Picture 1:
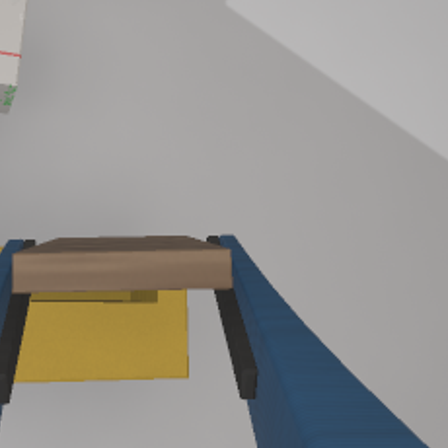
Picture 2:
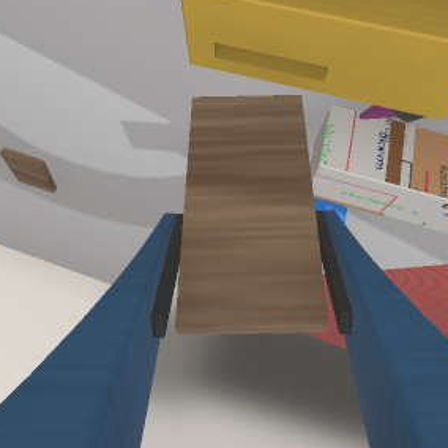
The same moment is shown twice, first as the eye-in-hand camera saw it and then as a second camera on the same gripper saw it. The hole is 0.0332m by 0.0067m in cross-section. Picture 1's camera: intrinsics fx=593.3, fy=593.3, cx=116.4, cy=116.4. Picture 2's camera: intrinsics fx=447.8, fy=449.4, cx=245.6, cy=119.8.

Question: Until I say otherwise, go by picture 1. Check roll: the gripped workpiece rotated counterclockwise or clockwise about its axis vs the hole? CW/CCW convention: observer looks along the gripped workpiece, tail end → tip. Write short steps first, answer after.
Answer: Across its tip, its midline runs from (57,249) to (185,246)
Matched to the hole, that would run from (57,246) to (185,249)
So it's rolled about 3° counterclockwise
So: Counterclockwise

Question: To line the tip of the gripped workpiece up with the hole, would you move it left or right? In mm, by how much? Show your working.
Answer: Tip at (121,248), hole at (96,288)
Gap along the axis ≈ 8.5 mm
Pushed straight in, it lands at (112,249)
Its miss has a component of 16.4 px right
Scale that way ≈ 3.72 px/mm
Offset = 16.4 / 3.72 = 4.4 mm
So: Left, 4.4 mm

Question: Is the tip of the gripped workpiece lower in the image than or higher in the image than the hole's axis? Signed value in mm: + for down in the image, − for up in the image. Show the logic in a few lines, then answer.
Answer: Tip at (121,248), hole at (96,288)
Gap along the axis ≈ 8.5 mm
Pushed straight in, it lands at (112,249)
Its miss has a component of 39.0 px up in the image
Scale that way ≈ 3.96 px/mm
Offset = 39.0 / 3.96 = 9.8 mm
So: -9.8

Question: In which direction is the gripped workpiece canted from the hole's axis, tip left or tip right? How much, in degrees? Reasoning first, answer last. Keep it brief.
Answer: Tip at (121,248)
50 mm back along its center line: (121,263)
If it were straight, that would be at (199,230)
The difference has a component of 74.0 px left
At about 5.56 px/mm, that's 74.0 / 5.56 = 13.3 mm
Its tail end leans asin(13.3 / 50) = 15° that way, so its tip points right
So: Right, 15°

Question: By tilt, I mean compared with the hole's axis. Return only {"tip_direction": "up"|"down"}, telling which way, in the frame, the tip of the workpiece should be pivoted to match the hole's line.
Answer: {"tip_direction": "down"}

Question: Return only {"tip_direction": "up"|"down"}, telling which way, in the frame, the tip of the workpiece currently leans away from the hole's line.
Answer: {"tip_direction": "up"}
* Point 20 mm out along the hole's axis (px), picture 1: (116,289)
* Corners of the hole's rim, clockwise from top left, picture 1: (32,274), (157,276), (157,302), (31,301)
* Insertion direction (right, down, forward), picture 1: [-0.26, 0.26, 0.93]
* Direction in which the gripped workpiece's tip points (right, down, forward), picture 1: [0.01, 0.16, 0.99]
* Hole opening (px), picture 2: (269,62)
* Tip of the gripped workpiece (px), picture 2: (247,101)
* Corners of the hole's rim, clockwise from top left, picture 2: (213,42), (328,67), (324,81), (214,57)
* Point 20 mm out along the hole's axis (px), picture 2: (252,119)
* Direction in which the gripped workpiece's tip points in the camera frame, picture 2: [-0.02, -0.79, 0.61]
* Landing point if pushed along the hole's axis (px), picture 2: (254,79)

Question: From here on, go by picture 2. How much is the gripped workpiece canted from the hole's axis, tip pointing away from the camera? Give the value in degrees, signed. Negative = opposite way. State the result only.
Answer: 9

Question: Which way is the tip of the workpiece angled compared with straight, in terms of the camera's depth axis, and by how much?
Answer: Away from the camera, 9°

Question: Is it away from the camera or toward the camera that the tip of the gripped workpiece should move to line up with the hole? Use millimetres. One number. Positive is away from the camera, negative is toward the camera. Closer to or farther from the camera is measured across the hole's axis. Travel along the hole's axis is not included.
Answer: -10.4
